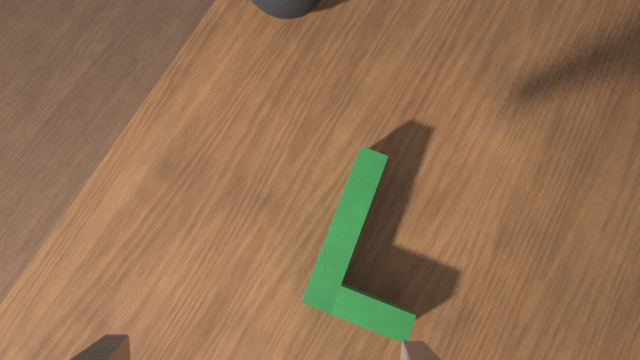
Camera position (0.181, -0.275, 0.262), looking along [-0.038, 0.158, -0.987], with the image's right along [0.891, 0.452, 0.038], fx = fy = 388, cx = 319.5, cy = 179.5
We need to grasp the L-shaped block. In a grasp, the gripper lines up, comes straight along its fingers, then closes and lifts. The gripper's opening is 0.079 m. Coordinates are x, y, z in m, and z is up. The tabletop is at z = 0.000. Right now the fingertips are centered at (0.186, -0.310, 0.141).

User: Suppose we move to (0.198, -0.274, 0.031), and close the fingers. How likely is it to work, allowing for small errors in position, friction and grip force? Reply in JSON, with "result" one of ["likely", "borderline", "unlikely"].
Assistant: {"result": "unlikely"}
